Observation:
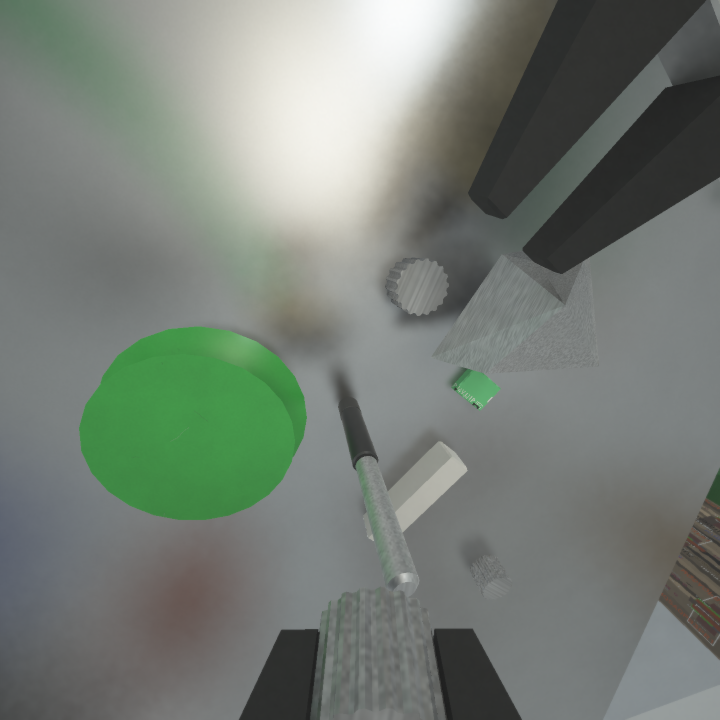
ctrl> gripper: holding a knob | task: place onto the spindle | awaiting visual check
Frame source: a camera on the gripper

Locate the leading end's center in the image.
x=375, y=623

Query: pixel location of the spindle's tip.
x=404, y=590

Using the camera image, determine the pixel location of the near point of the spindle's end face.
x=403, y=582

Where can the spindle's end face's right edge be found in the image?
x=416, y=586

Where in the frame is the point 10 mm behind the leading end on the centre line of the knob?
x=377, y=692

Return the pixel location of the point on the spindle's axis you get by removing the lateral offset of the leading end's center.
x=413, y=619

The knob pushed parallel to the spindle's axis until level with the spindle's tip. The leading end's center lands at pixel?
x=369, y=592

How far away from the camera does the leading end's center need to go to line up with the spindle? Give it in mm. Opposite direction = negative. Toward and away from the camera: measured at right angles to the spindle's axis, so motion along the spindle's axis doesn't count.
3

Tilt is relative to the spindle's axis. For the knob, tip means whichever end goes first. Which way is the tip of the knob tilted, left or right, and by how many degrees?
Right, 11 degrees

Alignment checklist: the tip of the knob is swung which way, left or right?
right

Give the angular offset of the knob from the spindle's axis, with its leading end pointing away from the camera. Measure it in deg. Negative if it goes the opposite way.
2

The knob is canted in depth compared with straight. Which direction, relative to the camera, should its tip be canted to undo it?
Toward the camera

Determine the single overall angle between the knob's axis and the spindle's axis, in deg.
12°
